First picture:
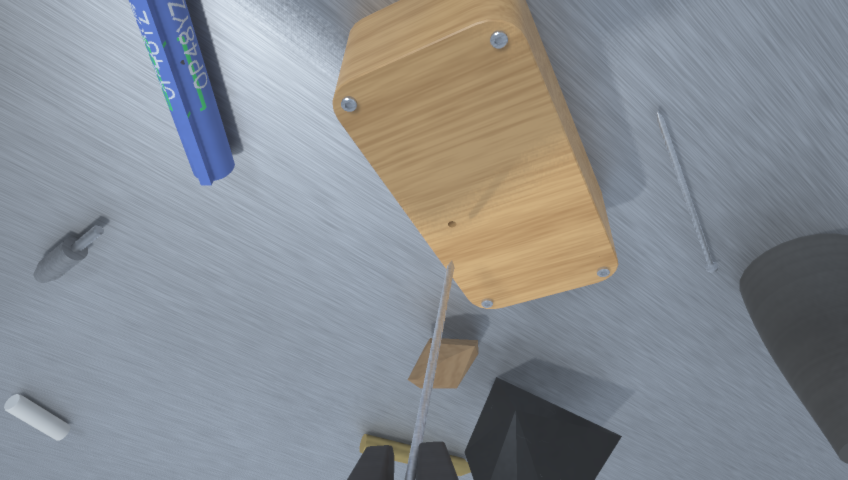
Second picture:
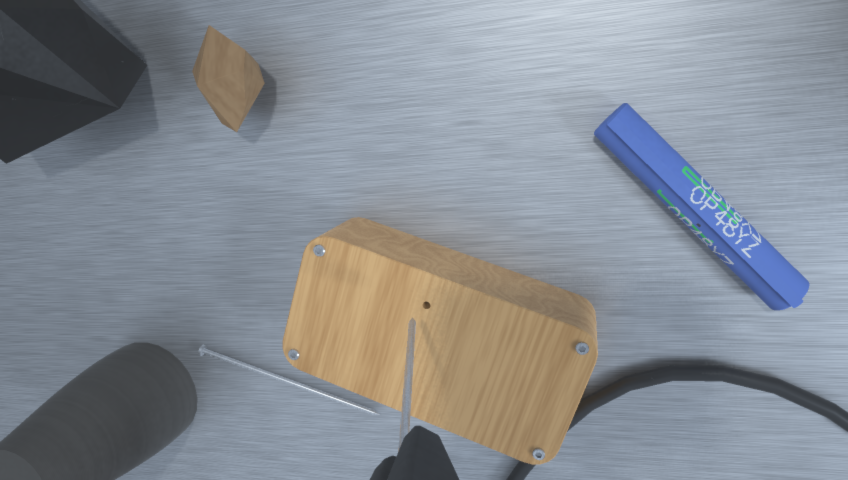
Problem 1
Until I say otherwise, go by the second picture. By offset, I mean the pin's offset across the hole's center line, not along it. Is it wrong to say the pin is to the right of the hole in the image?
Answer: Yes
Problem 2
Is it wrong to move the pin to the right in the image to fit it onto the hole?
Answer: No
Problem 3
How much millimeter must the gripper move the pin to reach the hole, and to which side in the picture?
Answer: 0.9 mm to the right
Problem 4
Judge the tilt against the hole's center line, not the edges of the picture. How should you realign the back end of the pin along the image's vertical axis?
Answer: Tilt it up
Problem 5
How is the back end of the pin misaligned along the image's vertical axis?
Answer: Tilted down
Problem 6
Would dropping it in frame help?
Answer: Yes
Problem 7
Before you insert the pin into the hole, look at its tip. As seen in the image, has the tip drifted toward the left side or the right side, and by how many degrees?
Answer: The left side, 14 degrees
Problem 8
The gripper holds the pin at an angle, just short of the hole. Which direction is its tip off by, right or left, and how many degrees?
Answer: Left, 14 degrees
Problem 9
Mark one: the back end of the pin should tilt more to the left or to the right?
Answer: left
